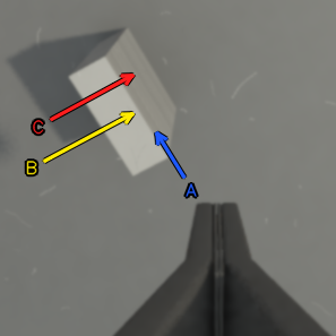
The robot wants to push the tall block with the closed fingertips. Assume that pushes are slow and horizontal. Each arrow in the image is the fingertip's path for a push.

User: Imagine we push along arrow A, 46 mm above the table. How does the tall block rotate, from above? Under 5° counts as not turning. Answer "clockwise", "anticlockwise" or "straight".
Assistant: straight
